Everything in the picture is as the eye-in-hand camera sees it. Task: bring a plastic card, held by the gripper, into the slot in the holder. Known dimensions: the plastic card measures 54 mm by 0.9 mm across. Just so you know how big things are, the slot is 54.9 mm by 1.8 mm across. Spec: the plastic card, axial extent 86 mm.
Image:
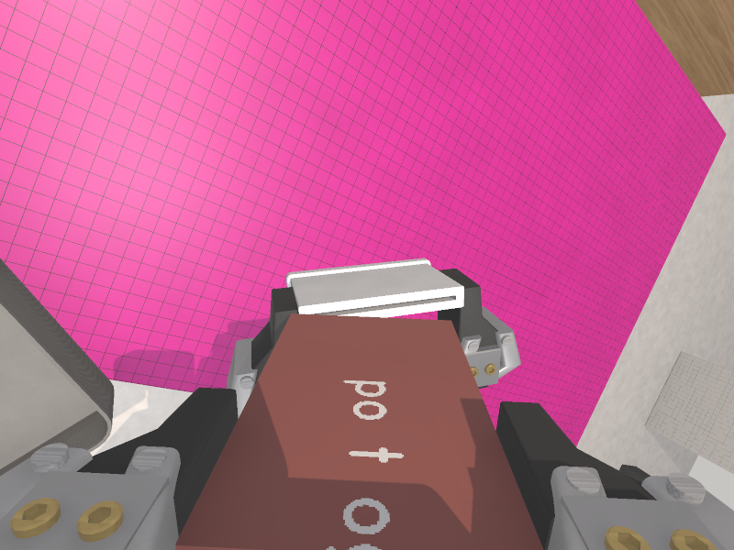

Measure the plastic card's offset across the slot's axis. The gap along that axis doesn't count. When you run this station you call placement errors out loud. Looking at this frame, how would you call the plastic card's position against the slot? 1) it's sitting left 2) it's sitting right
1
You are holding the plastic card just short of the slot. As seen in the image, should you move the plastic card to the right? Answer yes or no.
Yes
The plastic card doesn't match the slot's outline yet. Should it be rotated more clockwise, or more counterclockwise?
It should be rotated more counterclockwise.
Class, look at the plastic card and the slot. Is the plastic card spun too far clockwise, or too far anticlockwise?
clockwise
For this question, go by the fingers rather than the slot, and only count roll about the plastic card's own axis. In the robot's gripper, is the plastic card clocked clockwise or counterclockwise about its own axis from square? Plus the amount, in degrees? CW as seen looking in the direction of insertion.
0°
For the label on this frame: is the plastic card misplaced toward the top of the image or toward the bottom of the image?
Bottom
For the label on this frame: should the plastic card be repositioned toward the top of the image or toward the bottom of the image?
Top
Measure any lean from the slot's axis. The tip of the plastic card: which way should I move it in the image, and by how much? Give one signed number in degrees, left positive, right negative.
16°
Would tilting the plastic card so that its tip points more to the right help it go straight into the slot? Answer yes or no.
no
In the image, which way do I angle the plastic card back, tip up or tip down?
Tip down
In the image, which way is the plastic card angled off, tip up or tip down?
Tip up
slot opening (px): (385, 306)
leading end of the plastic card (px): (371, 317)
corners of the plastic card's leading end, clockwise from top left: (295, 313), (447, 320), (446, 322), (295, 315)
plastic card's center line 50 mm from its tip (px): (367, 407)
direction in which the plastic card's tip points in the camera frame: [0.03, -0.31, 0.95]
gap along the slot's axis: 8 mm
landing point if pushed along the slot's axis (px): (365, 310)
